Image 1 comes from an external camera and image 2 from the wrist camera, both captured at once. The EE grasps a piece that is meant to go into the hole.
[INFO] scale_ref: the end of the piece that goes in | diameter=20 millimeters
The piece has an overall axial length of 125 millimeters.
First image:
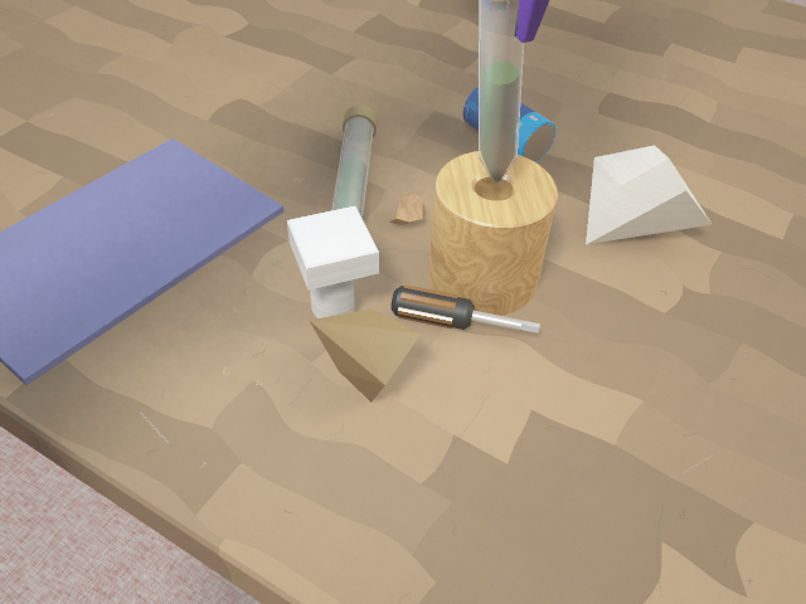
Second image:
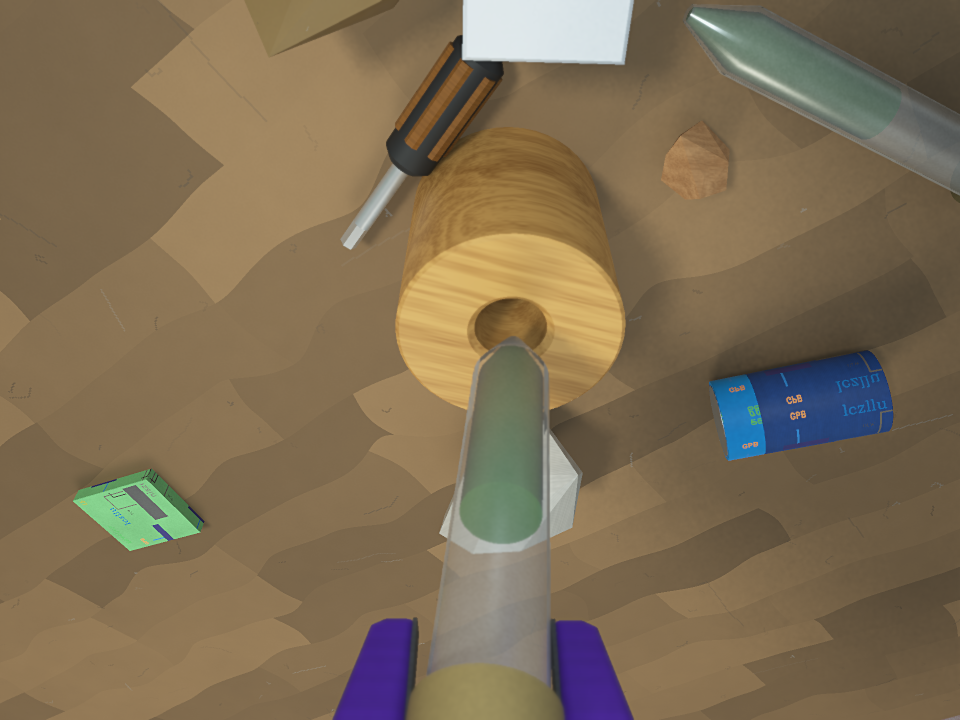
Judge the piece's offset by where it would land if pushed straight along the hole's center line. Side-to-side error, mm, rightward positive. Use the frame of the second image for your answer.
1 mm
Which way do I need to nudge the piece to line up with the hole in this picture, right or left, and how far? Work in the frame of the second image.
Left, 1 mm
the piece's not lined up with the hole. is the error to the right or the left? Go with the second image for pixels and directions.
to the right
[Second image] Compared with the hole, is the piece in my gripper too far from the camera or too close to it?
It's too far from the camera.
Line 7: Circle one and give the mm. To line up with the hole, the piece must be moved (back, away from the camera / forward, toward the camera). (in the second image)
Forward, toward the camera, 2 mm
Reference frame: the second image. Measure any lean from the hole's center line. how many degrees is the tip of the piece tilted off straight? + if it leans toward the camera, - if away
-8.5°
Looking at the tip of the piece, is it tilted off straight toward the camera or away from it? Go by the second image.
Away
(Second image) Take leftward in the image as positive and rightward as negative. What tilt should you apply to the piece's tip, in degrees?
3.3°
